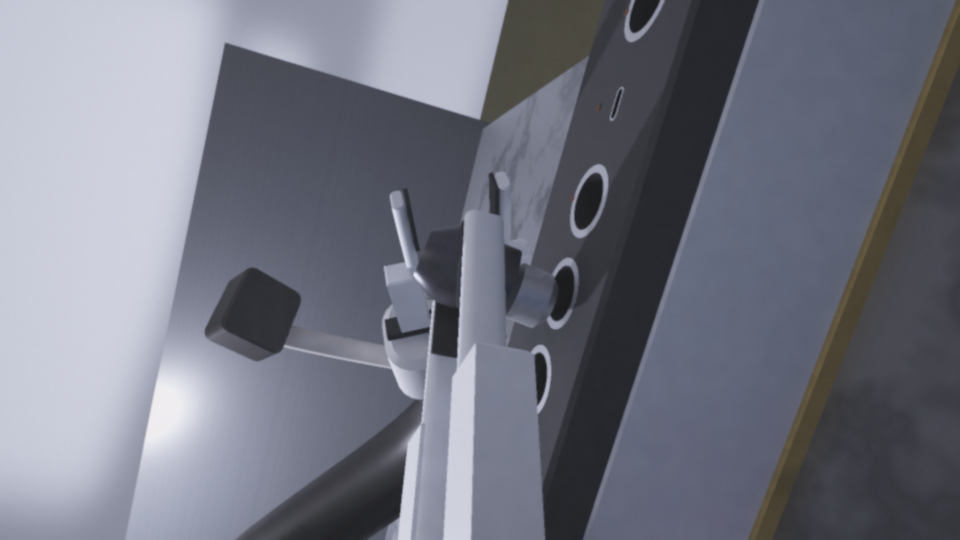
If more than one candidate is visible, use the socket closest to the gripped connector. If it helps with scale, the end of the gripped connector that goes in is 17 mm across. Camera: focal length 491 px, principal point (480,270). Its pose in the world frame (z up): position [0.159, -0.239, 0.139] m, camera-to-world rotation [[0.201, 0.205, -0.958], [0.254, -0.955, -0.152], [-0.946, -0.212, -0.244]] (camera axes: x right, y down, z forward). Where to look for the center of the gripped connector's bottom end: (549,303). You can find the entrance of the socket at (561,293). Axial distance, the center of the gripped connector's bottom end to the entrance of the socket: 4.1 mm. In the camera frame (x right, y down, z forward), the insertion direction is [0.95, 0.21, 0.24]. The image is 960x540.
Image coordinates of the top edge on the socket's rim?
(567,265)
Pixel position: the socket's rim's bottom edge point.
(555,321)
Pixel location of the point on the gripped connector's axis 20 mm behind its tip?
(486,279)
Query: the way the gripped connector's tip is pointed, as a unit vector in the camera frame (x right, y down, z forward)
[0.92, 0.37, 0.10]
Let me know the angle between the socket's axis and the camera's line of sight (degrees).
66
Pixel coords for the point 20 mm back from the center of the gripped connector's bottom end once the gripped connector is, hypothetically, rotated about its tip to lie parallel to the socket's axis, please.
(485,290)
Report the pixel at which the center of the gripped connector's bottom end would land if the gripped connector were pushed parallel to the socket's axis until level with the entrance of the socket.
(561,306)
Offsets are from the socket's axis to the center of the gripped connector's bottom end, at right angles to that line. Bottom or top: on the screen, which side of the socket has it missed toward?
bottom
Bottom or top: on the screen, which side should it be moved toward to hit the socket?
top
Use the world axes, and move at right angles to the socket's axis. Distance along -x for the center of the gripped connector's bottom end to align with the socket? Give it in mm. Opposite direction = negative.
3.1
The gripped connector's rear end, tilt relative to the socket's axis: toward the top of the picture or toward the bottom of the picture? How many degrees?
9 degrees up
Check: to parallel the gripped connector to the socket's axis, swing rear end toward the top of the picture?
no
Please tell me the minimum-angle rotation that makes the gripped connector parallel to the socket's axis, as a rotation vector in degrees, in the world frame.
[8, 10, 0]
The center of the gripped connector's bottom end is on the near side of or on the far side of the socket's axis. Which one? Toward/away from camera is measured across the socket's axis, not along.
near side
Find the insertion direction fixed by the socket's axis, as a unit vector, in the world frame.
[0.00, 0.00, -1.00]
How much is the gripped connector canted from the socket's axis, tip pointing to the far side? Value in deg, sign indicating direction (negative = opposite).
-8
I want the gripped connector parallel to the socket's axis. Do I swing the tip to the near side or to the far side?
far side
